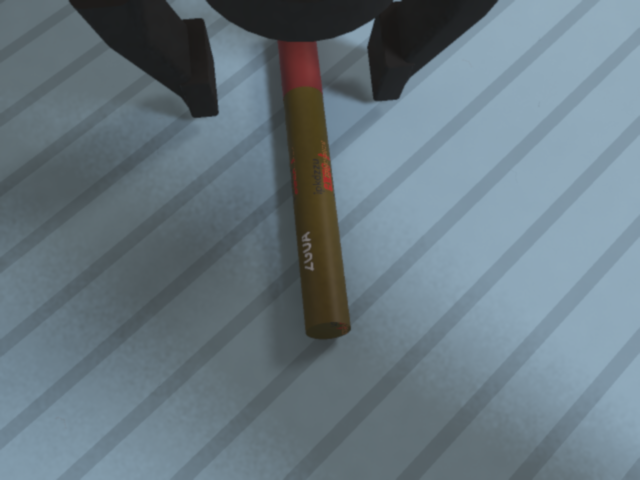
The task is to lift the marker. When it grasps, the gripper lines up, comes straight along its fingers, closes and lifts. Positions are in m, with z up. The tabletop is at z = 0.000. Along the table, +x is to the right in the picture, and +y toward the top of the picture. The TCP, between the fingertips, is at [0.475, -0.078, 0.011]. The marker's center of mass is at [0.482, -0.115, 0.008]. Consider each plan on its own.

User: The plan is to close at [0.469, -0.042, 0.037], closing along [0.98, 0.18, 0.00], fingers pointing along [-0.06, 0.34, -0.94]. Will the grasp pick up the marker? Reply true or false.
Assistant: false

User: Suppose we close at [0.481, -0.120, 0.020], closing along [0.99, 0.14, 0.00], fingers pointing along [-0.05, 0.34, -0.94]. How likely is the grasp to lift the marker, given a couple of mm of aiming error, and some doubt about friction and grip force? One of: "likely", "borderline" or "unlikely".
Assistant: unlikely

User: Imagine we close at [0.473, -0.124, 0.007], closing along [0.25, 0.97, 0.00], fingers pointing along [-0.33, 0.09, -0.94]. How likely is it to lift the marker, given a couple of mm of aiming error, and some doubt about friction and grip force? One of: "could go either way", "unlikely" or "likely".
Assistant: unlikely

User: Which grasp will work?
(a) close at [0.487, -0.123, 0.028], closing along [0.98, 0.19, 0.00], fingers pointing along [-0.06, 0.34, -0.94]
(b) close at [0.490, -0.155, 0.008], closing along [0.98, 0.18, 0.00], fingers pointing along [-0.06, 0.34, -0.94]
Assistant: (b)

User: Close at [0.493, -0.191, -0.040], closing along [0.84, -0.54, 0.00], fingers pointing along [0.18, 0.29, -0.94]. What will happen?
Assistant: A finger hits the table on the way in.

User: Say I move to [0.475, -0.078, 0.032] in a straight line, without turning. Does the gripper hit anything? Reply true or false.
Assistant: false

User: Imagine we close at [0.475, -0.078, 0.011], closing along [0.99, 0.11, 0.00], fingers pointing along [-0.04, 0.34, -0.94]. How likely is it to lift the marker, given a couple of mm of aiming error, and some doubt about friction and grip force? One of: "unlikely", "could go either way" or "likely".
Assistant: likely
